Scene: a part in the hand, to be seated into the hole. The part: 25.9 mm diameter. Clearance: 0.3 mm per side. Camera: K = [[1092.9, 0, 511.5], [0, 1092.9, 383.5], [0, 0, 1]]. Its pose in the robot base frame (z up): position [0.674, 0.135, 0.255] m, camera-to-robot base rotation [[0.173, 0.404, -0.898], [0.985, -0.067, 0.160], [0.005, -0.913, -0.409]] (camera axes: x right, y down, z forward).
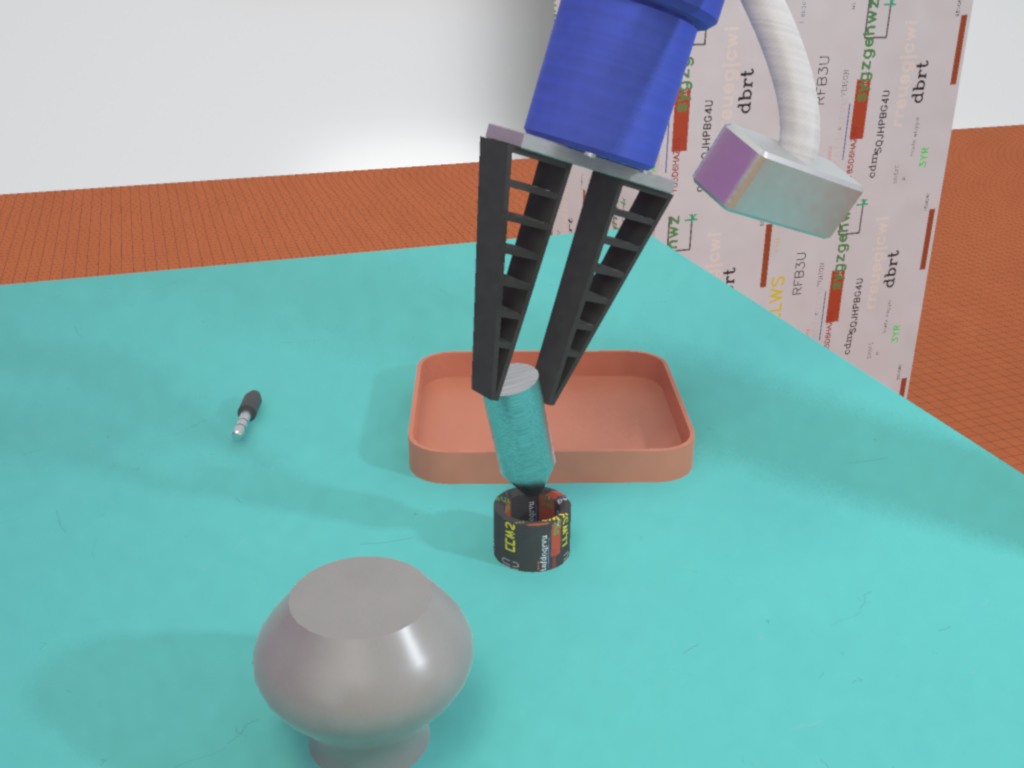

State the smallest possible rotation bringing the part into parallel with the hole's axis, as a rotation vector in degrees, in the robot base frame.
[-12, -6, 0]

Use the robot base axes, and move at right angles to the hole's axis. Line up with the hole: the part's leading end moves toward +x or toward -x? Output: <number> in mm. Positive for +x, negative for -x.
0.8

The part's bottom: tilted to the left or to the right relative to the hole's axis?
right

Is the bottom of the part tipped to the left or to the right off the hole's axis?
right

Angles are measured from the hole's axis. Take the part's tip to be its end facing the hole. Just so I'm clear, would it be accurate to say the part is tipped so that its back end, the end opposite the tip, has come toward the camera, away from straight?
Yes
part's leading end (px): [533, 490]
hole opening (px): [532, 504]
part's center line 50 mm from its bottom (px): [513, 401]
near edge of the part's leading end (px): [533, 496]
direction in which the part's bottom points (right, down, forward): [0.18, 0.83, 0.52]
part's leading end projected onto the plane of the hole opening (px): [532, 503]
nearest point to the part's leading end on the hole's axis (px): [532, 491]
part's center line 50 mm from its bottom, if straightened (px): [534, 392]
